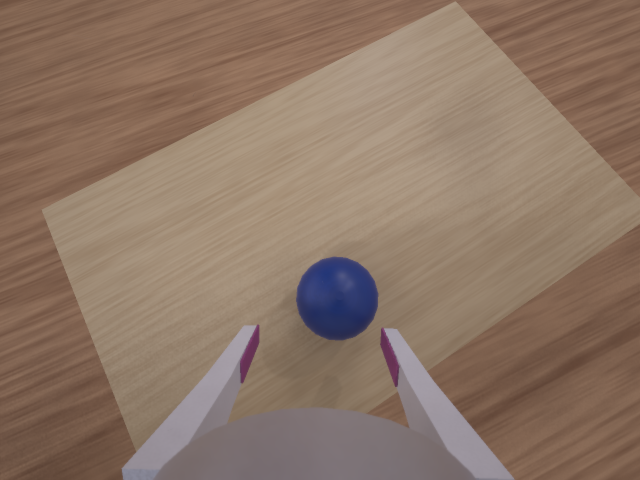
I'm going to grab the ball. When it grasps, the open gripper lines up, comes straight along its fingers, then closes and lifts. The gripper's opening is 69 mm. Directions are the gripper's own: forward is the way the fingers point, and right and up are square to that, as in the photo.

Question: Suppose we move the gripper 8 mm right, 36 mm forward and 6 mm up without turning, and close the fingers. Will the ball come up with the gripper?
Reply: Yes.
